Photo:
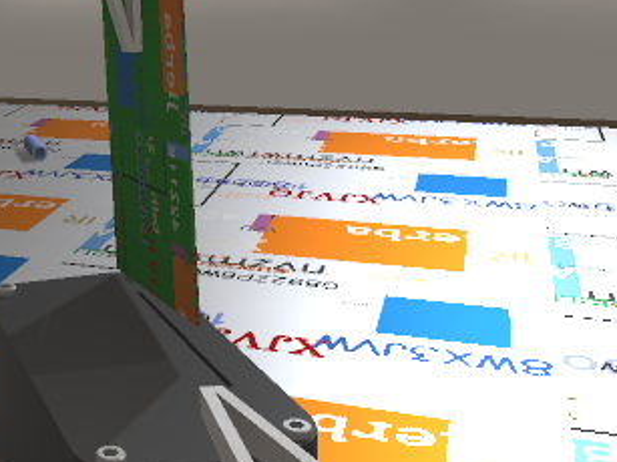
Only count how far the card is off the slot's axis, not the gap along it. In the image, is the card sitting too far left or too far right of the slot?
Left
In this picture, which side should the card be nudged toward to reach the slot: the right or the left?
It should be nudged toward the right.
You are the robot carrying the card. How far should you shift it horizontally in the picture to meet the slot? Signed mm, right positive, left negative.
+5.5 mm
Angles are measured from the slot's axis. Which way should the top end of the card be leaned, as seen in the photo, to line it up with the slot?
Right
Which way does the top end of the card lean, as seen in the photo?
Left
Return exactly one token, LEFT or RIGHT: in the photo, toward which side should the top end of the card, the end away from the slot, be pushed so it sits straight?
RIGHT
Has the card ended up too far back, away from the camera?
Yes
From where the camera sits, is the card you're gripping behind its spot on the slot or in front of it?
Behind
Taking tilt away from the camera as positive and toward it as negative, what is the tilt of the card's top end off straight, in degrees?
+5.3°
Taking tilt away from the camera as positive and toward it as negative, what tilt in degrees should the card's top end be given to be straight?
-5.3°
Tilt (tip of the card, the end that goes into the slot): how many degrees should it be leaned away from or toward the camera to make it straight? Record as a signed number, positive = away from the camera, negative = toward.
5.3°
